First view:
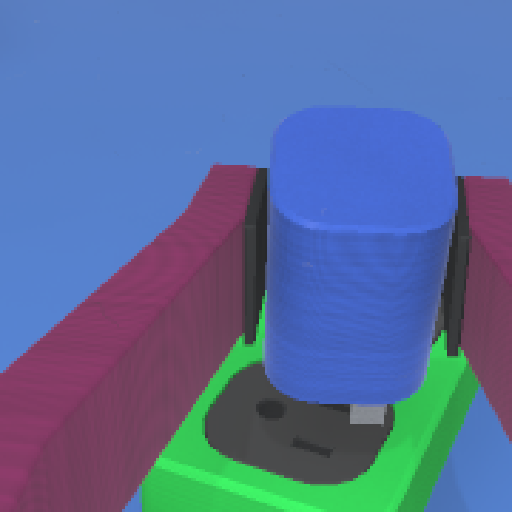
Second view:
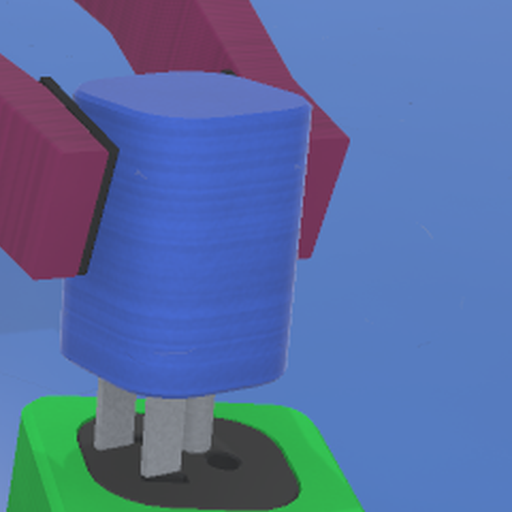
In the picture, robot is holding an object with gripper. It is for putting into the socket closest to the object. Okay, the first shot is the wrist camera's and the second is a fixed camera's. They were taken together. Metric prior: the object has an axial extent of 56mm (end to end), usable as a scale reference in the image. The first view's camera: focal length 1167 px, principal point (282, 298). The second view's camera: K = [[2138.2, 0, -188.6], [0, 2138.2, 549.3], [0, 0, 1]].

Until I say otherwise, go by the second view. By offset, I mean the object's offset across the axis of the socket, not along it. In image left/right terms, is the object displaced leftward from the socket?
Yes
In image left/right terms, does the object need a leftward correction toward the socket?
No
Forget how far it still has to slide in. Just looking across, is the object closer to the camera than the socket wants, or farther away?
closer
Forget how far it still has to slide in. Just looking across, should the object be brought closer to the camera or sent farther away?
farther away
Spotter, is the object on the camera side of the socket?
Yes
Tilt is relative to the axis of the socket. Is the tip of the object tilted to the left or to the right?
The tip is tilted to the right.
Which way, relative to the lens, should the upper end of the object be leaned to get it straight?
Toward the lens
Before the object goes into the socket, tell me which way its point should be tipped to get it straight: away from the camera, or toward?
Away
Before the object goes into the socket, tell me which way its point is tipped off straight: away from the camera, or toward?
Toward
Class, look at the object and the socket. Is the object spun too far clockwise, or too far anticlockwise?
anticlockwise
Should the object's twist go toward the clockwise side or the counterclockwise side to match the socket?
clockwise
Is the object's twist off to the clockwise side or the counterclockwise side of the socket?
counterclockwise
